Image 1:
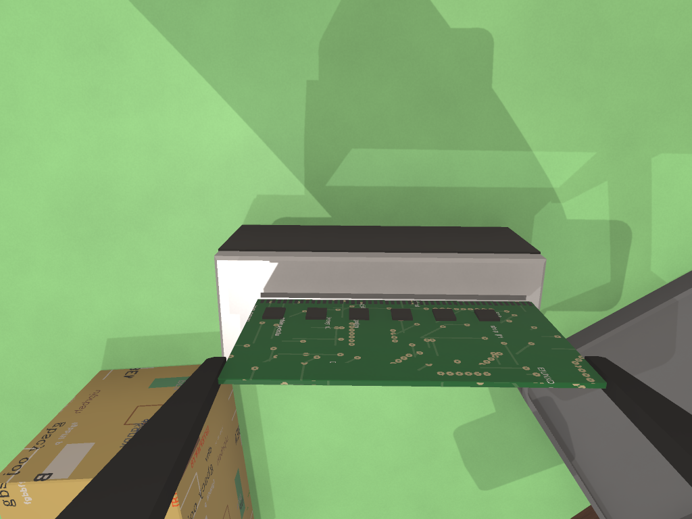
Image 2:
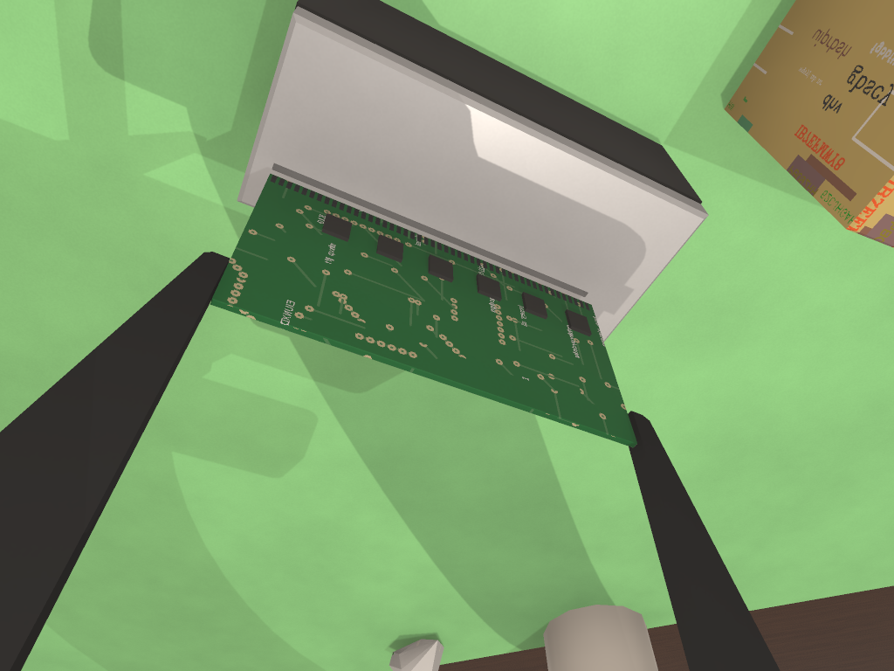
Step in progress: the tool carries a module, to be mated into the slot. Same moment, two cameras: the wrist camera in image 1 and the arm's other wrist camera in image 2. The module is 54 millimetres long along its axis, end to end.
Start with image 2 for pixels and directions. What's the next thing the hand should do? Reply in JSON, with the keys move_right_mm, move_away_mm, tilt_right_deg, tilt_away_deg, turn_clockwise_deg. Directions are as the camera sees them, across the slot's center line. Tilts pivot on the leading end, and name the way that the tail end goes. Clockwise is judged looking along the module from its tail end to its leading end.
{"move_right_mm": 0.0, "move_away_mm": 0.0, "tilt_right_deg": 0, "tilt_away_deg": 0, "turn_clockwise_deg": 0}
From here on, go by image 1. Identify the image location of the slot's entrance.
[392, 296]
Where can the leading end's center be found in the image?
[393, 302]
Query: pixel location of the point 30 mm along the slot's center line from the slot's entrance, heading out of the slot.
[399, 331]
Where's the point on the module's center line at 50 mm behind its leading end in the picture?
[409, 374]
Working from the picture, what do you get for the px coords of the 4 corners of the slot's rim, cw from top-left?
[266, 292], [520, 295], [520, 300], [266, 297]
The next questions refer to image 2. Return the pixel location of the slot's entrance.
[442, 235]
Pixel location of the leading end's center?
[442, 246]
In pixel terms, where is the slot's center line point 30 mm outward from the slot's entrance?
[444, 297]
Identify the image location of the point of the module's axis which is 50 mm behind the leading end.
[445, 367]
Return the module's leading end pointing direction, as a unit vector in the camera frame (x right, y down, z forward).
[-0.02, -0.63, 0.78]
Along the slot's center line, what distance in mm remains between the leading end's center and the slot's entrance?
6 mm
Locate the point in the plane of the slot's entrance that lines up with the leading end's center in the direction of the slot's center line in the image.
[442, 235]
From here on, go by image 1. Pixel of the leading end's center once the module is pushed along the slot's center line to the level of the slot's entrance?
[392, 296]
